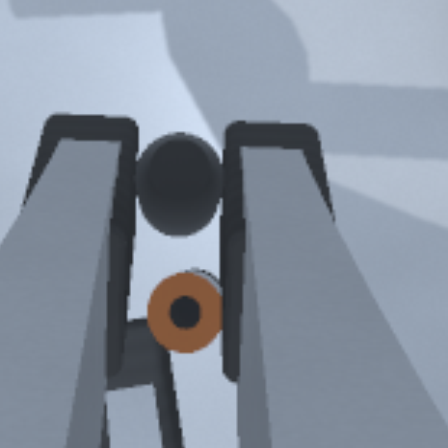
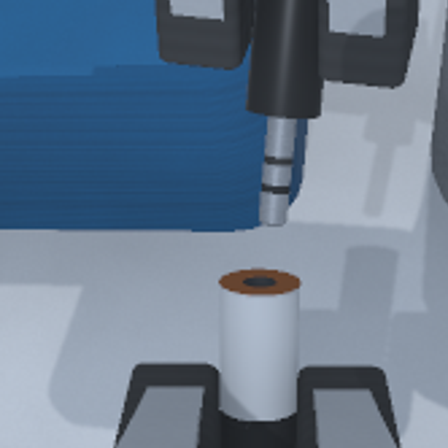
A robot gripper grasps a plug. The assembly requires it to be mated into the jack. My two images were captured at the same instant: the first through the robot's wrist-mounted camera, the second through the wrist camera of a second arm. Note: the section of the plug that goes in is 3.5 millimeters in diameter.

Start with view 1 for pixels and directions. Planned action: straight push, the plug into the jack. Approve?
Not yet. Tilt the plug's tail end 4° left and 5° down in the image, pivoting on its tip. Move the plug 0.6 mm right and 12.5 mm down in the image. Then slide it straight in.
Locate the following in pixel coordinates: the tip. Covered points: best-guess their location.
(178, 207)
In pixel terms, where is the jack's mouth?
(185, 312)
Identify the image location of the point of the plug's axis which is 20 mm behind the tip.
(179, 189)
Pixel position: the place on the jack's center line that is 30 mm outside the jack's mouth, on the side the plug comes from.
(168, 328)
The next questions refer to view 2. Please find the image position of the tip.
(272, 224)
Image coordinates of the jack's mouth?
(260, 282)
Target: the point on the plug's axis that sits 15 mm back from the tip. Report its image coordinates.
(283, 104)
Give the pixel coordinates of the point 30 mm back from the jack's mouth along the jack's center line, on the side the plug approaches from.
(263, 23)
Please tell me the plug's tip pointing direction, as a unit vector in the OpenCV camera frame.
[-0.09, 0.99, 0.10]
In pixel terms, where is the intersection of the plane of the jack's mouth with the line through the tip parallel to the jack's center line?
(271, 250)
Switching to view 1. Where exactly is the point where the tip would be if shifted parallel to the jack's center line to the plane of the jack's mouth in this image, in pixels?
(180, 207)
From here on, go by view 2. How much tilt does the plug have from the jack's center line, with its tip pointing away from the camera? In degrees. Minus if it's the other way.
-4
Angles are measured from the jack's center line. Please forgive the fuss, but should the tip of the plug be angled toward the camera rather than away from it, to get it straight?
No
